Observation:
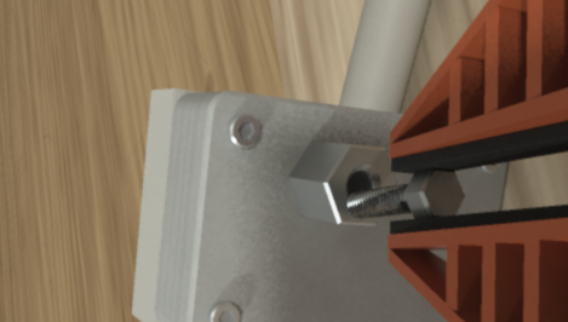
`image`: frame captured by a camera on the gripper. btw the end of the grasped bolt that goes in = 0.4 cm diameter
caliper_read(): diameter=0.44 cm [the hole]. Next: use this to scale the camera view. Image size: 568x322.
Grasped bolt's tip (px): [357, 205]
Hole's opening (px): [363, 186]
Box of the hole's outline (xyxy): [350, 170, 376, 201]
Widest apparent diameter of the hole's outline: 31 px
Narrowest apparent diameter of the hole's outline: 25 px
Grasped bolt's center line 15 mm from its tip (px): [427, 196]
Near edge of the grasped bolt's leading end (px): [345, 203]
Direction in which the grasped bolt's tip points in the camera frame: [-0.39, 0.01, 0.92]

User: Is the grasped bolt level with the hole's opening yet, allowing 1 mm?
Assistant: Yes
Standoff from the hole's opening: 0.5 mm
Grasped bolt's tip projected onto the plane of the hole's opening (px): [355, 205]

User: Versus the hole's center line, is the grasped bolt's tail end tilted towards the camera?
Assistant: Yes

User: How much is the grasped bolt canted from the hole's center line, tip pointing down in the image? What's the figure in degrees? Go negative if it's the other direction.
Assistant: 11

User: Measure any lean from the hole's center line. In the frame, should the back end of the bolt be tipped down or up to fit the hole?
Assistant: down

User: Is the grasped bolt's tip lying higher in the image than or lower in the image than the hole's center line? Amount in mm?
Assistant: Lower, 2.9 mm

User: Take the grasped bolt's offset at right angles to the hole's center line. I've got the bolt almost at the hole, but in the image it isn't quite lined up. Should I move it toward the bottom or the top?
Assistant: top

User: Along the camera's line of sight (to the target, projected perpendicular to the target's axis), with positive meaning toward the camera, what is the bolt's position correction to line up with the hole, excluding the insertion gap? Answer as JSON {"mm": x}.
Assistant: {"mm": -0.8}

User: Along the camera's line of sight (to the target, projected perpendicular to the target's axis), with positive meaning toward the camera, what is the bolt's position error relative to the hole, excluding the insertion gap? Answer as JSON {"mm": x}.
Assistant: {"mm": 0.8}
